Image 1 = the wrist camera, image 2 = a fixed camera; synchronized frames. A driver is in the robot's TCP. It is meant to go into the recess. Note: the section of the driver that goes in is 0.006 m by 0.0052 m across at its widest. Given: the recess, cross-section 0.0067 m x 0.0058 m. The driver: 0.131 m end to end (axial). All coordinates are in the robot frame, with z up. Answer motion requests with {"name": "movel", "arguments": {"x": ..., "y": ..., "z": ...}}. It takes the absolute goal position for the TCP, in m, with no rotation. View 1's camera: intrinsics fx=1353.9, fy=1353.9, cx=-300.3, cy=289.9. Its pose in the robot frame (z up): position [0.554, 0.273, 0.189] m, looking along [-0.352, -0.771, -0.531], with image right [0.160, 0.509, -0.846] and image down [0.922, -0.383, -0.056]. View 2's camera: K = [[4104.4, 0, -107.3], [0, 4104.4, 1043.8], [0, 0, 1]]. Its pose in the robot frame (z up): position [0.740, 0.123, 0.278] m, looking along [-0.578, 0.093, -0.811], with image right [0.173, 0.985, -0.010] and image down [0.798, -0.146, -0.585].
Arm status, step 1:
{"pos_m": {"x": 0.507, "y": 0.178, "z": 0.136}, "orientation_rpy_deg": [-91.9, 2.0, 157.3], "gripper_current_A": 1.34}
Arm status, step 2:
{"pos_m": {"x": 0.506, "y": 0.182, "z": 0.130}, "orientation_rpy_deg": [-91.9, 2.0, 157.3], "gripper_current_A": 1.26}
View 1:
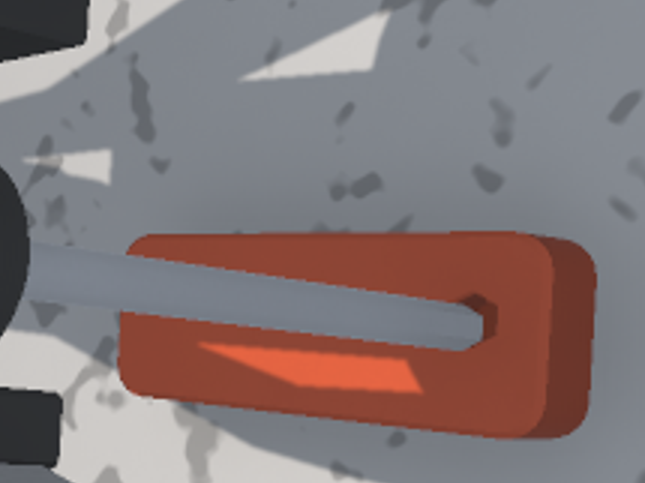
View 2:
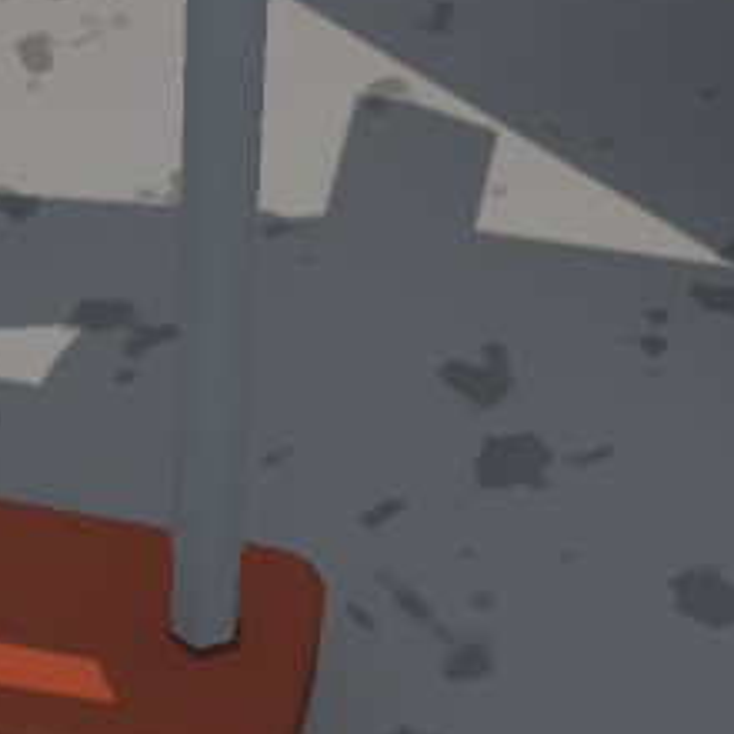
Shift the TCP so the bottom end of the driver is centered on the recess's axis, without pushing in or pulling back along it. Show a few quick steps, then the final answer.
Now at {"x": 0.506, "y": 0.182, "z": 0.130}
Move by {"x": -0.001, "y": 0.001, "z": 0.000}
x: 0.506 - 0.001 = 0.505
y: 0.182 + 0.001 = 0.183
z: 0.130 + 0.000 = 0.130
Answer: {"name": "movel", "arguments": {"x": 0.505, "y": 0.183, "z": 0.130}}
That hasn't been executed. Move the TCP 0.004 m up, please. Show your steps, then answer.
Now at {"x": 0.506, "y": 0.182, "z": 0.130}
Move by {"x": 0.000, "y": 0.000, "z": 0.004}
x: 0.506 + 0.000 = 0.506
y: 0.182 + 0.000 = 0.182
z: 0.130 + 0.004 = 0.134
Answer: {"name": "movel", "arguments": {"x": 0.506, "y": 0.182, "z": 0.134}}
